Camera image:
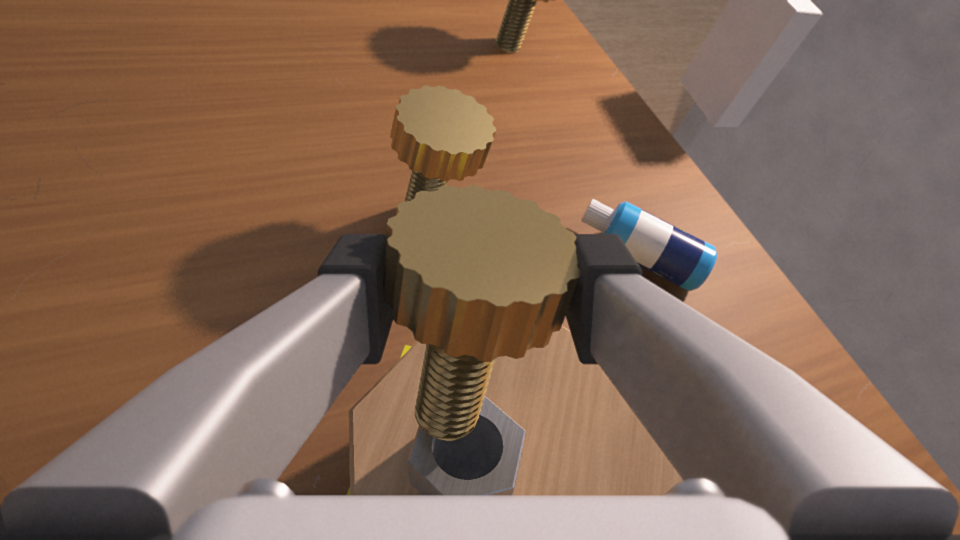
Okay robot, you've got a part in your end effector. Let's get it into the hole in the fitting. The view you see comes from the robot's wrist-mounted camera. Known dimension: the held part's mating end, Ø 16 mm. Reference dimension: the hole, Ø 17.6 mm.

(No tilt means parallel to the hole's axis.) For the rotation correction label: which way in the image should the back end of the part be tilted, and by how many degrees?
Left, 9°
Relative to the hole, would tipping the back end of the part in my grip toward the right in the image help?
No
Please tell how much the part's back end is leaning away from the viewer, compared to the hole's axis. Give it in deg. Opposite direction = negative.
10
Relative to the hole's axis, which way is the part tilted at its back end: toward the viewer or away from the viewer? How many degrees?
away, 10 degrees
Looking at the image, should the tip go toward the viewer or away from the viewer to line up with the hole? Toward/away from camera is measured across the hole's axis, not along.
toward
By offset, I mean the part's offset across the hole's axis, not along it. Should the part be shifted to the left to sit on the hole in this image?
No
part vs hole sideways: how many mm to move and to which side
5.3 mm, right
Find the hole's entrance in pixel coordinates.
(467, 445)
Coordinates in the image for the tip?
(446, 415)
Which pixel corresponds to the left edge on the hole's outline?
(431, 445)
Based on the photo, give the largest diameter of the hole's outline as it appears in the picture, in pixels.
71 px
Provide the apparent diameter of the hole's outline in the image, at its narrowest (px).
67 px
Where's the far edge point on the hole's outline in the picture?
(467, 412)
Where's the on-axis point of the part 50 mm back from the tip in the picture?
(482, 256)
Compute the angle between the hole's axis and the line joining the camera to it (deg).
26 degrees
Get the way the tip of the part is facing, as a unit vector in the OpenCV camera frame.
[-0.18, 0.77, 0.61]
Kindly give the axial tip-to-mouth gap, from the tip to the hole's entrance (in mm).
3.7 mm
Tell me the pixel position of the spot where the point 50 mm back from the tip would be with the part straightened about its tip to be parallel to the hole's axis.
(443, 284)
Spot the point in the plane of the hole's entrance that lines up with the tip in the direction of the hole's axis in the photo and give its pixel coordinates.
(446, 422)
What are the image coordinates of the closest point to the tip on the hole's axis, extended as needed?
(467, 438)
